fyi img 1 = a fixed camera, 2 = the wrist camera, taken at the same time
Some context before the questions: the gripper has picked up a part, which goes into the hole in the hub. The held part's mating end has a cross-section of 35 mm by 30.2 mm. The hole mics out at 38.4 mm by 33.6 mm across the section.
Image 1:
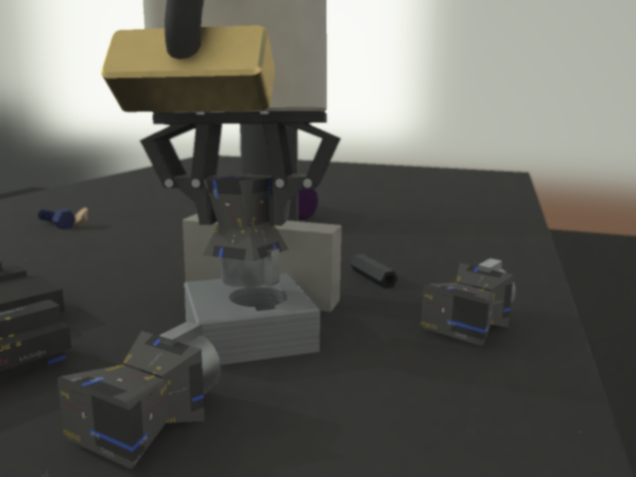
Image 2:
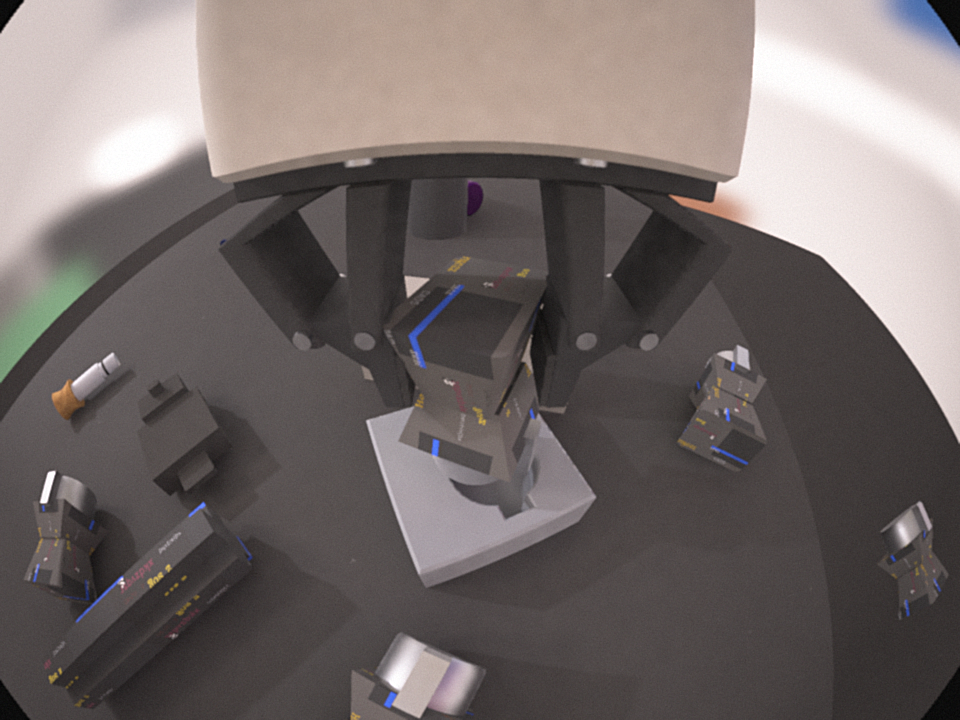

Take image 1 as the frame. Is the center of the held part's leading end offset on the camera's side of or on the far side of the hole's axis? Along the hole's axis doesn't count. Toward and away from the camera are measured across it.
Far side
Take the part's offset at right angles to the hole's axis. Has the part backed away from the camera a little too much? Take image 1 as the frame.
Yes
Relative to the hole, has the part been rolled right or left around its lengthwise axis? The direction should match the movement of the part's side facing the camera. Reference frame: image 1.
Right
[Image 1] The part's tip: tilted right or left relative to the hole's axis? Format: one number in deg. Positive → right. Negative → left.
+1
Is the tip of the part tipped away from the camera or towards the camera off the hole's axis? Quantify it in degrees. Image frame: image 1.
Towards, 5°
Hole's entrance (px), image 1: (259, 296)
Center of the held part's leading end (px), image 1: (247, 280)
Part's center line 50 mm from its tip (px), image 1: (244, 195)
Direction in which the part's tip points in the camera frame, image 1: [0.01, 0.98, 0.18]
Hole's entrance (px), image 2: (493, 463)
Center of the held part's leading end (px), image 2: (475, 450)
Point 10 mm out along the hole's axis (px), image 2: (495, 449)
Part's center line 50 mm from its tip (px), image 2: (476, 330)
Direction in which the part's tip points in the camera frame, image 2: [0.00, 0.78, 0.63]
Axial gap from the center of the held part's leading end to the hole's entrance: 9 mm
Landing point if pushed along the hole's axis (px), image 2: (475, 463)
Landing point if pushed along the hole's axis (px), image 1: (247, 295)
